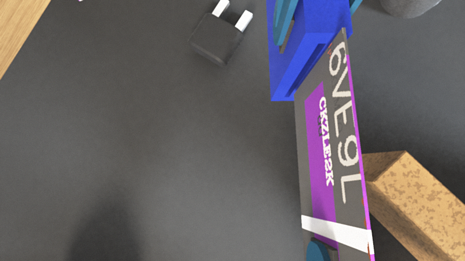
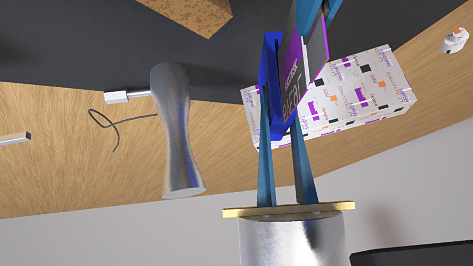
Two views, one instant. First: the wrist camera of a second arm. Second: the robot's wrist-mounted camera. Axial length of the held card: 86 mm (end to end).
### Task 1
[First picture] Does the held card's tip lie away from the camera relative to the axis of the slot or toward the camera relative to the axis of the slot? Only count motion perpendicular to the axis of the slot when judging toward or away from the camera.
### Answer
Toward

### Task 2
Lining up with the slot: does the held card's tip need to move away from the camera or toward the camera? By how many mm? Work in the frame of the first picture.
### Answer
12.4 mm away

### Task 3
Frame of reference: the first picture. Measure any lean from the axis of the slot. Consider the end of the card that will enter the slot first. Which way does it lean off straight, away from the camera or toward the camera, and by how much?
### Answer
Away from the camera, 2°

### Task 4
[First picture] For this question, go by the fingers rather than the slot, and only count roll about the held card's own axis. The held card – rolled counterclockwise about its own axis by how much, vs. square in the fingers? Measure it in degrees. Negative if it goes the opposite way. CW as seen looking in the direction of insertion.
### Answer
0

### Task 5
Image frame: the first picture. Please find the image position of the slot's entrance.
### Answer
(300, 76)

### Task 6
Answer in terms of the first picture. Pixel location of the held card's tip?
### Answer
(313, 68)

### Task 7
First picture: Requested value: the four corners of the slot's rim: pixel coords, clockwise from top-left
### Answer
(318, 43), (326, 43), (289, 97), (284, 97)

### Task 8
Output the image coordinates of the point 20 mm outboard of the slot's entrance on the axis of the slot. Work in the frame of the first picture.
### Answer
(303, 118)

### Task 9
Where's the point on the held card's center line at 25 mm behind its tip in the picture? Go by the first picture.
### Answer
(318, 127)

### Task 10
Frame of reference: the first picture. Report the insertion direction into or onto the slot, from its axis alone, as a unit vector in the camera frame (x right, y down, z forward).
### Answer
[-0.01, -0.98, 0.22]

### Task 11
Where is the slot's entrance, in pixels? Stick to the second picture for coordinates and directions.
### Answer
(279, 72)

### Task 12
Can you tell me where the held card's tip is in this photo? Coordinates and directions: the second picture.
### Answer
(280, 87)

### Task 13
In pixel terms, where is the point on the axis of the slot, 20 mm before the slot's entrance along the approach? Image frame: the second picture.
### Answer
(284, 56)

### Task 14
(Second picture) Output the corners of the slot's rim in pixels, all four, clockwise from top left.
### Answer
(274, 39), (277, 39), (286, 107), (282, 108)

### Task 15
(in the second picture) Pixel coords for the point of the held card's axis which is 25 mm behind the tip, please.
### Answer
(288, 70)

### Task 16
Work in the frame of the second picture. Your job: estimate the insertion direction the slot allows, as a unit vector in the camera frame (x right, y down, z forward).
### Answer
[0.00, 0.28, 0.96]

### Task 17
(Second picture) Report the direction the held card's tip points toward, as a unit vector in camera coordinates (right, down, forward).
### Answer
[-0.01, 0.25, 0.97]

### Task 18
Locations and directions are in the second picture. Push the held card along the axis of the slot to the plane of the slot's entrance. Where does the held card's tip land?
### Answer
(280, 89)

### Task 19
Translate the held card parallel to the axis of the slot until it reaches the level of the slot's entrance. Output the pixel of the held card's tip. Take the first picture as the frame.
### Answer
(312, 62)

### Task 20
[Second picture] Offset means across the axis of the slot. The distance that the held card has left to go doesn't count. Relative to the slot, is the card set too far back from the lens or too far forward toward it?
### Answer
Too far forward toward the lens, 13.0 mm.
